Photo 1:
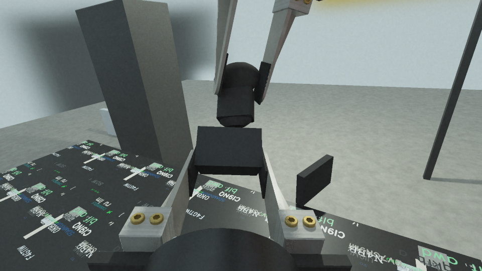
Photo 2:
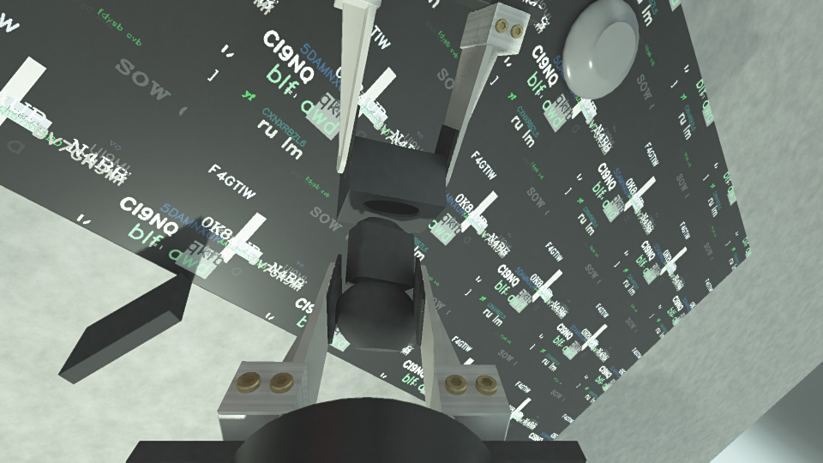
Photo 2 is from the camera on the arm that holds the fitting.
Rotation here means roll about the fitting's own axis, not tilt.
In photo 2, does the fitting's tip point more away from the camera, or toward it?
Away

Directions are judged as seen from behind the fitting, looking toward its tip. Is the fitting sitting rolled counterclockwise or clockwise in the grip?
Clockwise

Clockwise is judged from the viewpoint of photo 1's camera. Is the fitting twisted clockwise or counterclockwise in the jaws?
Counterclockwise

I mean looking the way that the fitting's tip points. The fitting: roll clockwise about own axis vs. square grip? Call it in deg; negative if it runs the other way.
30

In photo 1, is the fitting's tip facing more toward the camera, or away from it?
Toward
